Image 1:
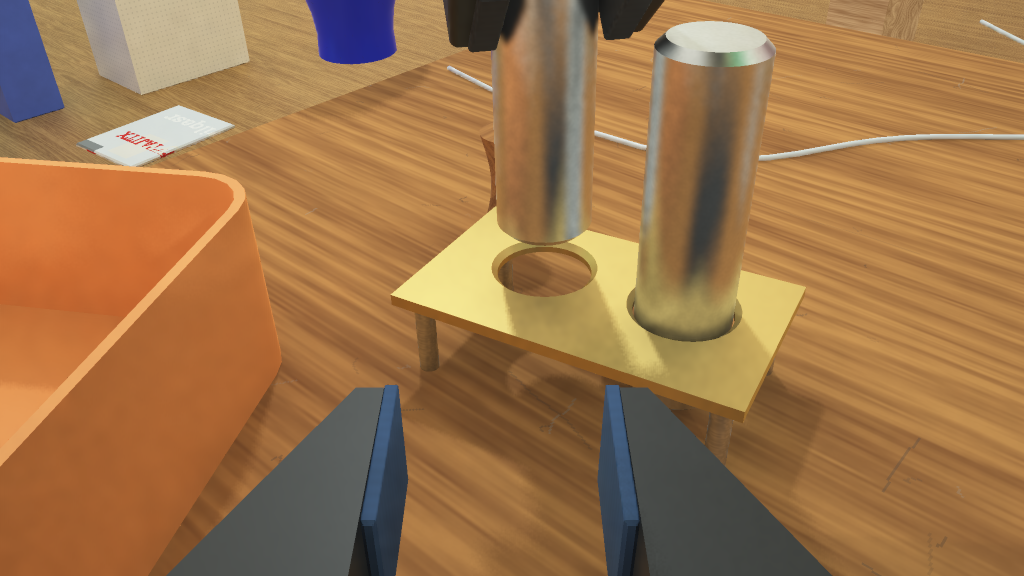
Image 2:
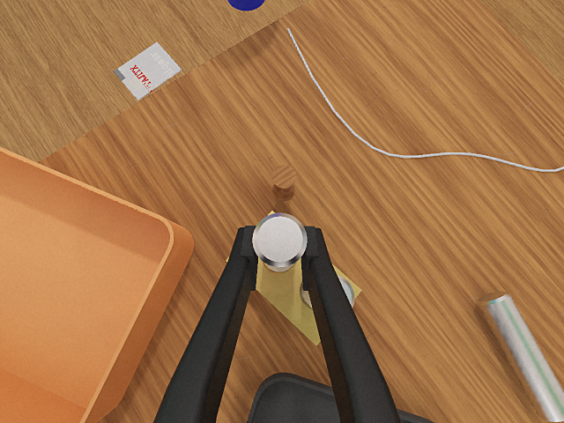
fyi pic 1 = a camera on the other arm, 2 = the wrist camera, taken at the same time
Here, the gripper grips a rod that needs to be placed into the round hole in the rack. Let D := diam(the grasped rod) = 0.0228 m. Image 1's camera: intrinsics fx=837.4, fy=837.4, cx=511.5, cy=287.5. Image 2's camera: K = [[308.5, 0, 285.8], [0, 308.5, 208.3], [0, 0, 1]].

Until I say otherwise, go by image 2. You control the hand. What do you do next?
It's lined up and straight, so slide it straight in.
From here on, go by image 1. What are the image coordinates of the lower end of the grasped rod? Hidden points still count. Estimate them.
[544, 226]
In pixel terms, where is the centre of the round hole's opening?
[544, 266]
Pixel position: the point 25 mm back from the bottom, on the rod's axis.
[544, 129]
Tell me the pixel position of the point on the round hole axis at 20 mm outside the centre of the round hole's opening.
[544, 195]
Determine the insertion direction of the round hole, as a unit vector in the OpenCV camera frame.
[0.02, 0.83, 0.56]
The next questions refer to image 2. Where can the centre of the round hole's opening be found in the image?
[279, 256]
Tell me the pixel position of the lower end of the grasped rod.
[279, 255]
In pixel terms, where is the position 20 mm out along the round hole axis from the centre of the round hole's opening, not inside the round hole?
[279, 254]
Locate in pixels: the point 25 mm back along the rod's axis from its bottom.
[279, 251]
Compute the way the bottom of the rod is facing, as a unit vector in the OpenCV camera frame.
[-0.02, 0.22, 0.97]
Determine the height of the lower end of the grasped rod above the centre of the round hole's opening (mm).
11.7
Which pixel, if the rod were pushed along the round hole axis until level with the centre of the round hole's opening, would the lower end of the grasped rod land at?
[279, 256]
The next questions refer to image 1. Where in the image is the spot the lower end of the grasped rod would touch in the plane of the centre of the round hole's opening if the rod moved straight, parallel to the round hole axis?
[544, 266]
